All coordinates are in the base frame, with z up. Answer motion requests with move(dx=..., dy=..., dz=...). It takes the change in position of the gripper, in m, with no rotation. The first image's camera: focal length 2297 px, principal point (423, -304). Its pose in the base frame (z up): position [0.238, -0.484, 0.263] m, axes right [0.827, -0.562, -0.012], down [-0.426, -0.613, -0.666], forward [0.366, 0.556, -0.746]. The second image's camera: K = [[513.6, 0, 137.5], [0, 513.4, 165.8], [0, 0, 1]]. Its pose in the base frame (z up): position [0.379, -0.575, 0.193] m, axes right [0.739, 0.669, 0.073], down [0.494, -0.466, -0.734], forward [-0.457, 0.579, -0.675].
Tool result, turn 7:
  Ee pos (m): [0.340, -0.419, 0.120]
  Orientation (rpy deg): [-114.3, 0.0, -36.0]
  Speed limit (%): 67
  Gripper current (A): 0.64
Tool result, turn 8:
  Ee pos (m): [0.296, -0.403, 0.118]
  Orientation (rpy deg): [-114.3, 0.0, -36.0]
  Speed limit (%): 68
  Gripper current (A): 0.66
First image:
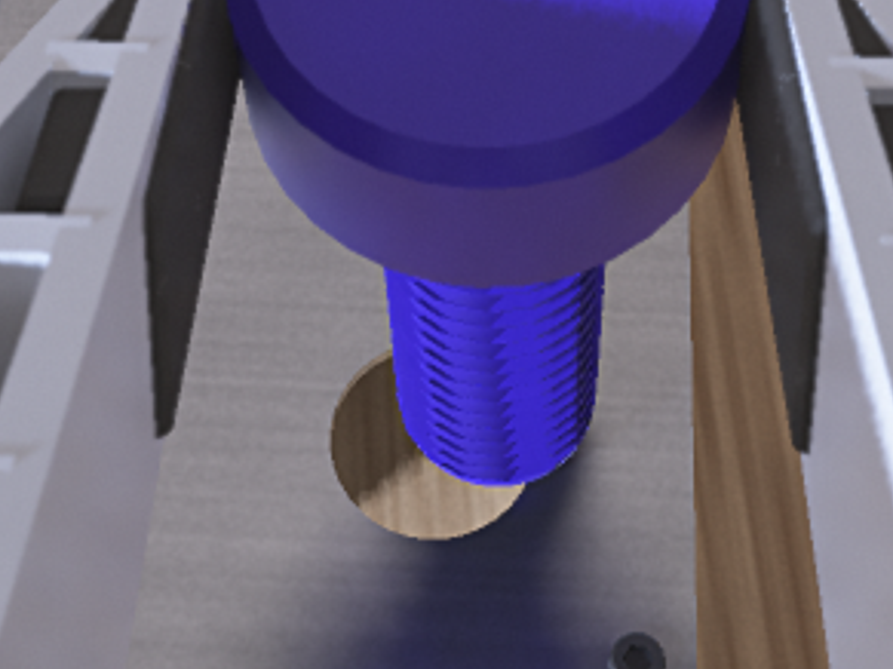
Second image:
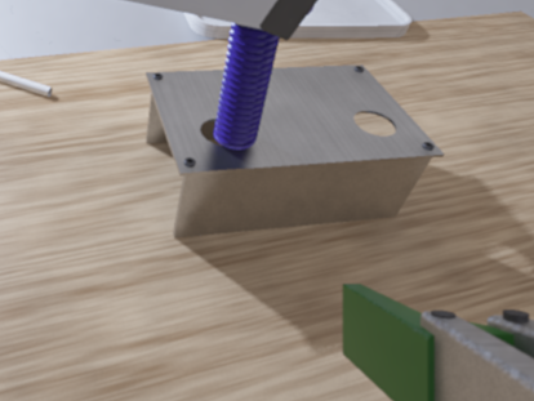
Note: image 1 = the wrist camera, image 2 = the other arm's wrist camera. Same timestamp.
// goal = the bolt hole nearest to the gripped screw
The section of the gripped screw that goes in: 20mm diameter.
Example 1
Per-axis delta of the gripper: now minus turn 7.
[-0.044, 0.016, -0.002]
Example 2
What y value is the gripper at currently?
-0.403
